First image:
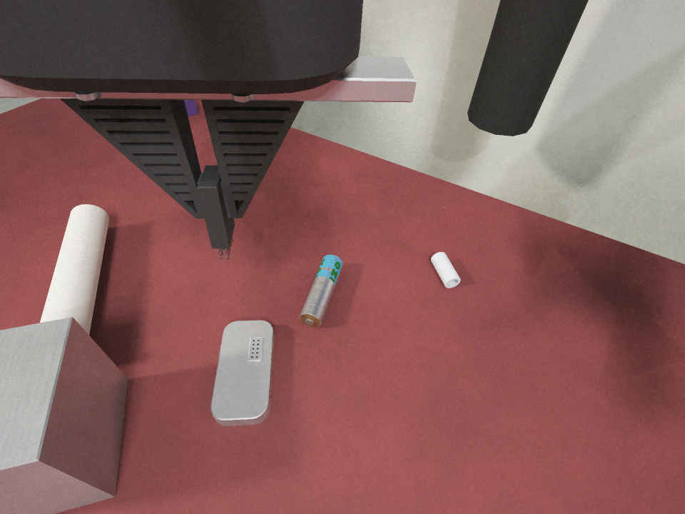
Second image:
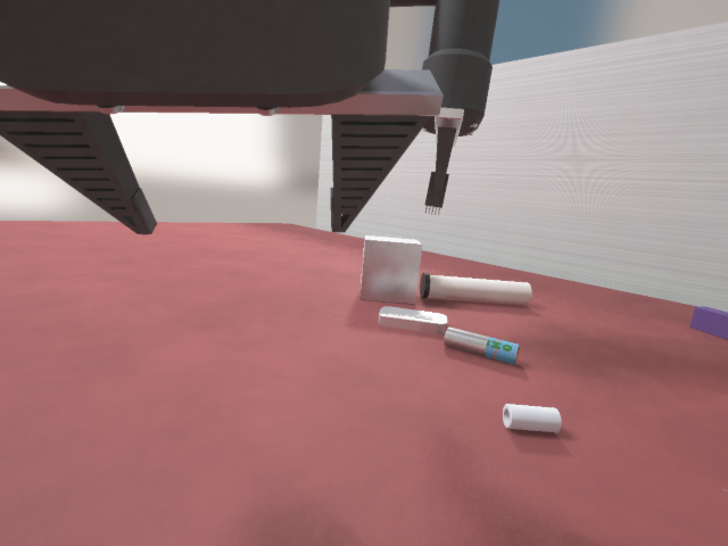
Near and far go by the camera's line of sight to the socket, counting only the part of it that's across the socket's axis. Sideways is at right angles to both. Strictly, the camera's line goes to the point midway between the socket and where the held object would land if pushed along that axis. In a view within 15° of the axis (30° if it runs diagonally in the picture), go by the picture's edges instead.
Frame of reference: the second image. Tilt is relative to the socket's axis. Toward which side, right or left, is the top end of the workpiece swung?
right
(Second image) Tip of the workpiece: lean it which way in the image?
Right
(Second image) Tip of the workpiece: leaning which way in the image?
Left
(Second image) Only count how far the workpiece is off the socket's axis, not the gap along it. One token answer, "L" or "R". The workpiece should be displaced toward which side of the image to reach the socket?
R
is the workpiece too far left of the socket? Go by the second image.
yes
